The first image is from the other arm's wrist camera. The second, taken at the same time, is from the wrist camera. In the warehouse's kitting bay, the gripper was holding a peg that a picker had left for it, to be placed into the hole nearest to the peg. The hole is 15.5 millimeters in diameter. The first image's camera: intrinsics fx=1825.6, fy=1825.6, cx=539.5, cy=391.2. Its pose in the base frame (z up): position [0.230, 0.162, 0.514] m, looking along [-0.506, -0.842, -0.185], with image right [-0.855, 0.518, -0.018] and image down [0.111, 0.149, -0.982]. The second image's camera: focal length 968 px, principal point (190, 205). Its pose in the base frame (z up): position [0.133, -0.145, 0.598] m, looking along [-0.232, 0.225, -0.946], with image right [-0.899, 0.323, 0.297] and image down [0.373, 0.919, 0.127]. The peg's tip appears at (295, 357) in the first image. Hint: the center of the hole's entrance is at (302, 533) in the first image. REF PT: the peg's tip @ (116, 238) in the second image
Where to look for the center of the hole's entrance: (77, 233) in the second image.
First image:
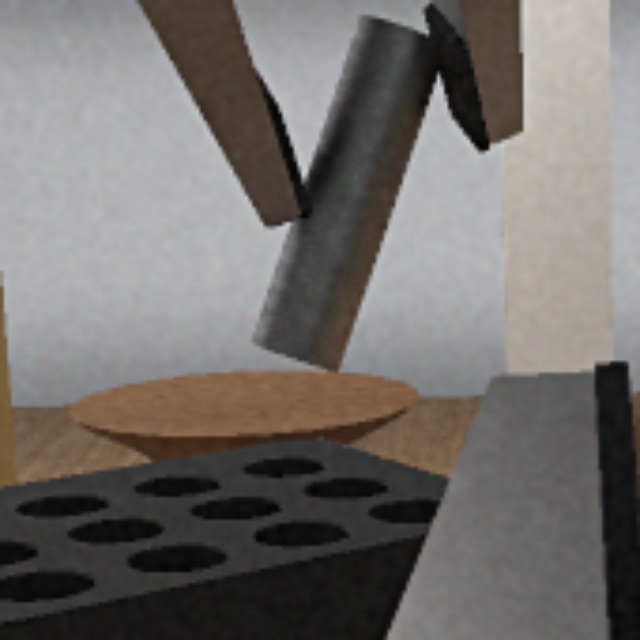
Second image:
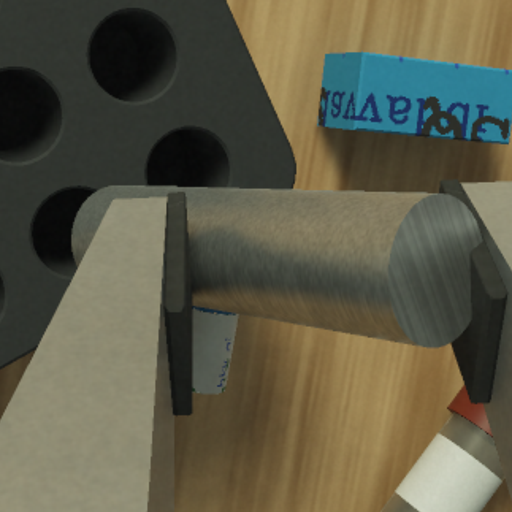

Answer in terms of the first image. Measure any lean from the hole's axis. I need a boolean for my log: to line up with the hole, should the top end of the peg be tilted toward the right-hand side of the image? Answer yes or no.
no
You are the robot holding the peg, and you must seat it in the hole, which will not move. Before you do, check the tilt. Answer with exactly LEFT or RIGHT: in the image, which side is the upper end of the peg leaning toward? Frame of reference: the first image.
RIGHT
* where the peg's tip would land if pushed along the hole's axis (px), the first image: (302, 527)
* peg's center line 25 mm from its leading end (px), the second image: (230, 249)
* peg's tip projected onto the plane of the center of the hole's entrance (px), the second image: (78, 211)
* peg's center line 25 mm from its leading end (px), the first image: (343, 212)
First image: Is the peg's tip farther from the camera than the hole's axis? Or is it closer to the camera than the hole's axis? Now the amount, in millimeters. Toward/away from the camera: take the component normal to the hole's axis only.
4 mm farther
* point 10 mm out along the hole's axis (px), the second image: (88, 242)
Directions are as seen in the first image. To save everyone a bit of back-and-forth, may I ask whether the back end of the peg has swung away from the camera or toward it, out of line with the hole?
Away
